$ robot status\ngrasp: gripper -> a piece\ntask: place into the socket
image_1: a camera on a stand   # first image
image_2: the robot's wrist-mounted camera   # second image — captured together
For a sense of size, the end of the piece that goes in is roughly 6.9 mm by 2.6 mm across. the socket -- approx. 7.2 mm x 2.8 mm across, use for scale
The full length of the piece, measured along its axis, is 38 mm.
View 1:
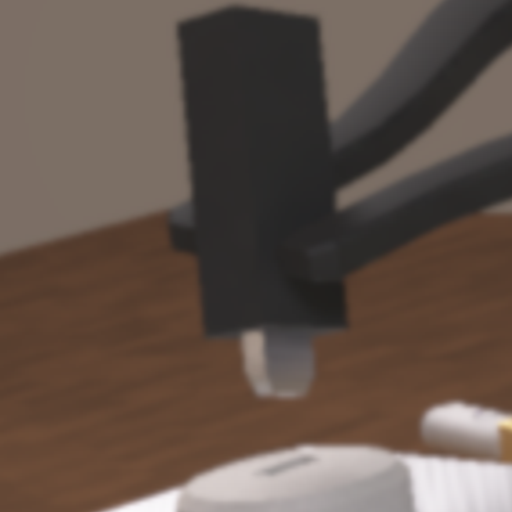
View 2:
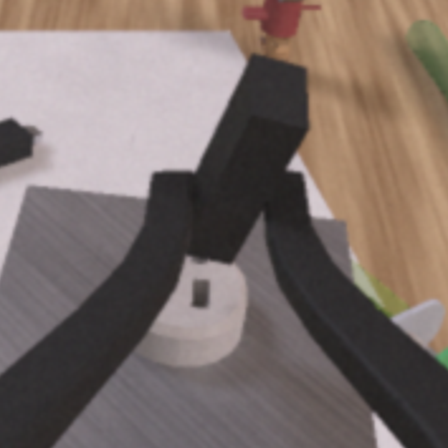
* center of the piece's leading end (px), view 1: (282, 394)
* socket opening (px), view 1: (287, 465)
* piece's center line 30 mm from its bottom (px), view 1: (254, 93)
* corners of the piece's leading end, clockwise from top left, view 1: (258, 395), (271, 392), (306, 393), (293, 396)
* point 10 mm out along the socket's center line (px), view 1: (275, 365)
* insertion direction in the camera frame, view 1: [0.12, 0.99, 0.11]
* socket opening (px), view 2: (201, 293)
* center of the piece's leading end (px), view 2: (195, 250)
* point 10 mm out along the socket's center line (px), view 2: (208, 244)
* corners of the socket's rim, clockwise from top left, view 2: (193, 278), (210, 280), (209, 309), (191, 307)
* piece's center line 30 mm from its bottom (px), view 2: (260, 126)
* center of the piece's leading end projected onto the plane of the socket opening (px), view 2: (190, 287)
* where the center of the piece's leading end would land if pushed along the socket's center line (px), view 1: (291, 469)
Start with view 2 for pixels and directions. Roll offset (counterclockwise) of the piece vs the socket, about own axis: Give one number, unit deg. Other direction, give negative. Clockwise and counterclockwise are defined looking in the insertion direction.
2.8
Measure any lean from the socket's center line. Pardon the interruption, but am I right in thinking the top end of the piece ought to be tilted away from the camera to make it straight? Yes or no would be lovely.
Yes
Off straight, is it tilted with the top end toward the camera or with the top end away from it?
Top toward
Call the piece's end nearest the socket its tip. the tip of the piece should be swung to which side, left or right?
right
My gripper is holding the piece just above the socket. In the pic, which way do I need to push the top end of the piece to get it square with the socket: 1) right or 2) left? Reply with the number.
2
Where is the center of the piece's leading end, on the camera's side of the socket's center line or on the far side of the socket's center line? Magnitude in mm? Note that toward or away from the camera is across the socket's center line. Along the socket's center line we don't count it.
far side, 1.1 mm
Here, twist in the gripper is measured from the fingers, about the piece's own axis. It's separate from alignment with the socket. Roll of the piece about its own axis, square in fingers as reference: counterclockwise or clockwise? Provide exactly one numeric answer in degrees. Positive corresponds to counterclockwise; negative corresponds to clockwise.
-1.2
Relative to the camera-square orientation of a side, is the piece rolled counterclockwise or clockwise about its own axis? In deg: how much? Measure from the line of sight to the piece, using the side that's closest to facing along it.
counterclockwise, 19.4 degrees
